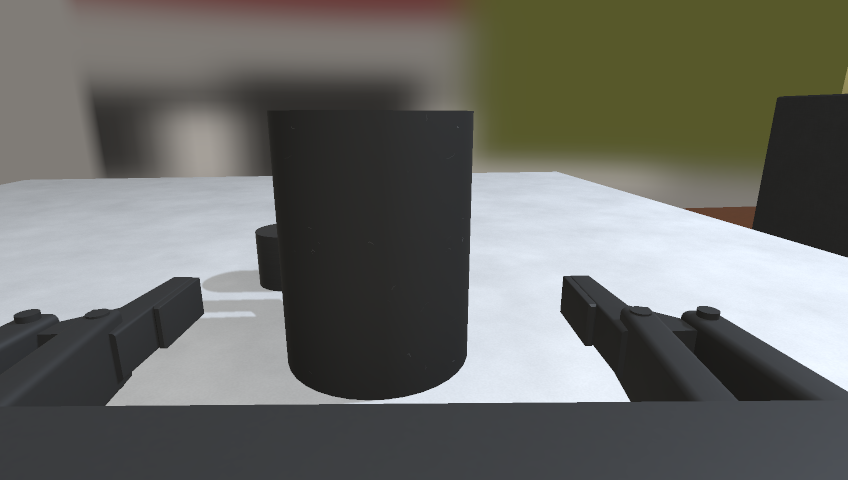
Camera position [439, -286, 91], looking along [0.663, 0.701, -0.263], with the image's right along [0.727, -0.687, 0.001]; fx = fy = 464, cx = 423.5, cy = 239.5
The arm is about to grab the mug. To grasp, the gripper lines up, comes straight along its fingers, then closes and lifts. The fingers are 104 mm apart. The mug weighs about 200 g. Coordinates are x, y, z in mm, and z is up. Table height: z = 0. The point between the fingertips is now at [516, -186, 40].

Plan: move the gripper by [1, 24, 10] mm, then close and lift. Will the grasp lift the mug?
No

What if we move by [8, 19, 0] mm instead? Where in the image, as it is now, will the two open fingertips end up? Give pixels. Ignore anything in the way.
[207, 273] and [522, 272]

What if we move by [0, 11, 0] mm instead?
[189, 285] and [529, 284]

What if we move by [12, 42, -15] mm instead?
[200, 294] and [476, 293]

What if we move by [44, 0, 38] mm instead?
[327, 154] and [640, 154]

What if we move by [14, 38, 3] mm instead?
[204, 250] and [489, 249]

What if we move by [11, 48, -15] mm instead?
[194, 288] and [463, 287]

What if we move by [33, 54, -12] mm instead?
[244, 267] and [488, 266]

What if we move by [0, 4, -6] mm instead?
[200, 310] and [547, 309]
